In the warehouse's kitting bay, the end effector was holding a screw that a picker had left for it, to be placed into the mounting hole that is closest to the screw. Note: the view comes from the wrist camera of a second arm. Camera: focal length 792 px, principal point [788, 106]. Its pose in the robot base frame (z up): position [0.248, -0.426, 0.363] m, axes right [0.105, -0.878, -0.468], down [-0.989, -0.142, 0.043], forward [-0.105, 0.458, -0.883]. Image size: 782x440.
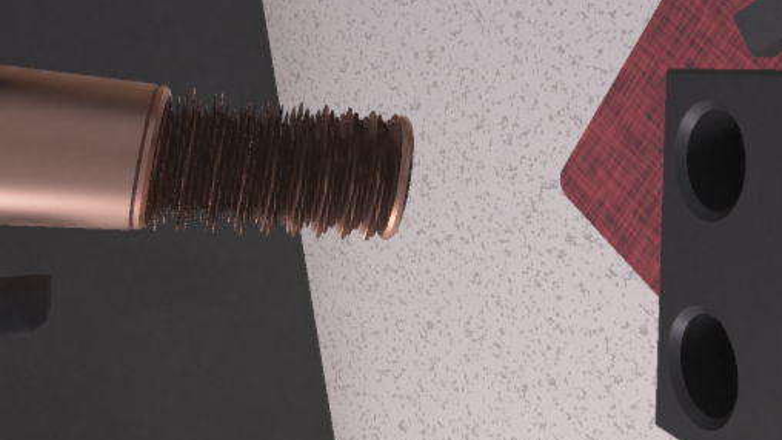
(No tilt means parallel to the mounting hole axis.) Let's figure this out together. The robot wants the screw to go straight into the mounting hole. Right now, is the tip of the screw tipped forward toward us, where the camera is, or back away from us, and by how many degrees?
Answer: Forward toward us, 5 degrees.
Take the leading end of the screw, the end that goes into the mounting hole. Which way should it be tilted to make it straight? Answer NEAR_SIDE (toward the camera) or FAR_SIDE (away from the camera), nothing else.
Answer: FAR_SIDE
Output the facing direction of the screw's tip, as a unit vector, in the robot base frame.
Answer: [-0.12, -0.47, -0.88]
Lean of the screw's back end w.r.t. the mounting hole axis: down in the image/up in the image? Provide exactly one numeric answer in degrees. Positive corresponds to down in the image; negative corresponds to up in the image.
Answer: -8
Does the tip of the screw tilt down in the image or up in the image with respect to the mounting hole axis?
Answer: down
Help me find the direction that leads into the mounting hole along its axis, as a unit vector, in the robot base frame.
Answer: [0.00, -0.36, -0.93]
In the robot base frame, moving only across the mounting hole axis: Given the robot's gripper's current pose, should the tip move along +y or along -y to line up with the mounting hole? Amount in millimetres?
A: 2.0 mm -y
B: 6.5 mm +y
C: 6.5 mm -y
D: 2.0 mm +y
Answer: D
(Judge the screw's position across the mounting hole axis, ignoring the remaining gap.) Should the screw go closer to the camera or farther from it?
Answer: Farther
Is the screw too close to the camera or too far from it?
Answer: Too close
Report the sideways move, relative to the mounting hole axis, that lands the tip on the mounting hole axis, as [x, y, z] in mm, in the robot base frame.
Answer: [-0.1, 2.0, -0.8]
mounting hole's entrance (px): [708, 160]
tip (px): [399, 177]
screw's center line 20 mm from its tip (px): [201, 161]
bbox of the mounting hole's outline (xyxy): [679, 109, 739, 212]
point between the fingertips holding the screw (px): [49, 130]
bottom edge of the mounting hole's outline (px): [709, 212]
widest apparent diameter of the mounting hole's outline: 103 px
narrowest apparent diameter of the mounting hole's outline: 60 px
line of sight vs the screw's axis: 80°
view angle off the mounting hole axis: 54°
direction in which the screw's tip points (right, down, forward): [0.81, 0.14, 0.57]
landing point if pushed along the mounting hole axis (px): [715, 162]
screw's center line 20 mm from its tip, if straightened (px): [199, 186]
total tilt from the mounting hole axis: 10°
